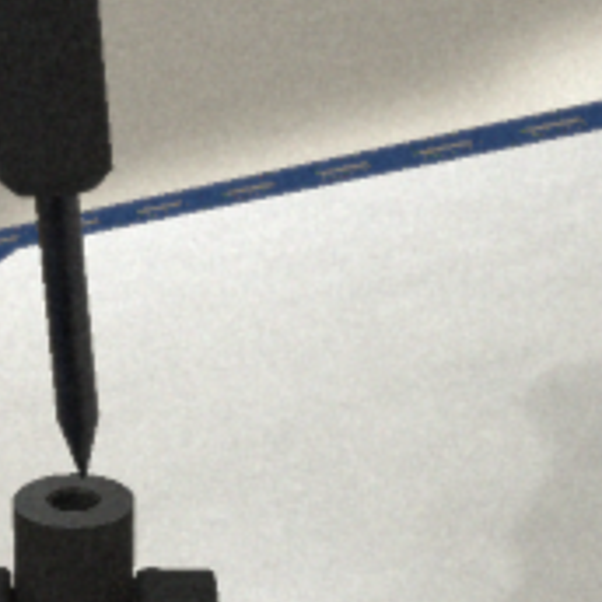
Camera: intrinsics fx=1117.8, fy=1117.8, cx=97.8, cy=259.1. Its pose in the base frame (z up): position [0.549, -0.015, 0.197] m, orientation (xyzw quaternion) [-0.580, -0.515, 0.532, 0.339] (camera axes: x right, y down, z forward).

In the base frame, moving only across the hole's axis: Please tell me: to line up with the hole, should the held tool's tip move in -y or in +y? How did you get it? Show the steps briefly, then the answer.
Move right ≈ -1.2 mm, along [-0.11, 0.95, -0.27]
Move away from the camera ≈ 2.4 mm, along [-0.99, -0.11, 0.03]
y: -1.2 × 0.95 + 2.4 × -0.11 = -1.4 mm
Answer: -y
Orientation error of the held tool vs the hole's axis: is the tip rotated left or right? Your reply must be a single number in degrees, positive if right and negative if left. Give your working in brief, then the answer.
Tip at [83, 477]
50 mm back along its center line: [45, 74]
If it were straight, that would be at [84, 73]
The difference has a component of 39.6 px left
At about 8.7 px/mm, that's 39.6 / 8.7 = 4.6 mm
Its tail end leans asin(4.6 / 50) = 5° that way, so its tip points right
Answer: +5
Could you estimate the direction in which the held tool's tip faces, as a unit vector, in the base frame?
[0.01, -0.19, -0.98]
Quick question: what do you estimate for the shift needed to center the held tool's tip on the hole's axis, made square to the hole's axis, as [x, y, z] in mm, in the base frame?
[-2.2, -1.4, 0.4]
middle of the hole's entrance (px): [73, 499]
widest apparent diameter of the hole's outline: 47 px
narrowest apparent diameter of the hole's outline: 21 px
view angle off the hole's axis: 64°
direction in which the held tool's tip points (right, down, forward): [0.09, 0.97, 0.22]
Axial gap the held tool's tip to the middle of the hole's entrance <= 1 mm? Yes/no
no
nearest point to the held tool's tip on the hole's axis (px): [73, 469]
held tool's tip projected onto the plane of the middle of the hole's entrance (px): [83, 507]
